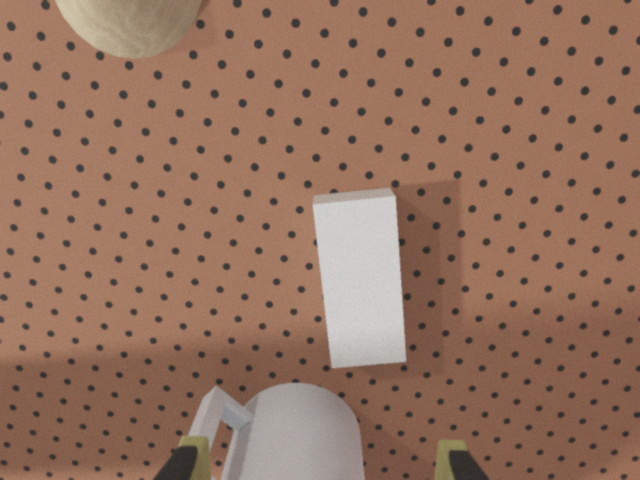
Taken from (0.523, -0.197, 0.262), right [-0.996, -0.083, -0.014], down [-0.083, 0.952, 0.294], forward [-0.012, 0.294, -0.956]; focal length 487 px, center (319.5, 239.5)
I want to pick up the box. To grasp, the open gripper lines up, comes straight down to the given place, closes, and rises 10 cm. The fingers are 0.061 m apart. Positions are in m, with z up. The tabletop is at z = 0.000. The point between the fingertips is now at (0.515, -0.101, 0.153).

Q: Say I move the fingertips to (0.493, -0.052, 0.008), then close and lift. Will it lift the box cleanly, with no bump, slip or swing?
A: Yes

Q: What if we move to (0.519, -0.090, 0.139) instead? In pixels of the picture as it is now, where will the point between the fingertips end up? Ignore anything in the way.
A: (306, 455)

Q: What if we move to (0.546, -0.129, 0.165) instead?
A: (200, 386)

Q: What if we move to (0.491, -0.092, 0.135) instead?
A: (396, 448)

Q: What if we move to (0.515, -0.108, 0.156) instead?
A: (324, 449)

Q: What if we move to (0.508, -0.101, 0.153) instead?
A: (348, 464)

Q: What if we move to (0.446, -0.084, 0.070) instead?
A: (475, 369)

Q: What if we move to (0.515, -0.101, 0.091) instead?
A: (324, 347)

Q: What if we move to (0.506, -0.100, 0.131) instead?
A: (352, 416)
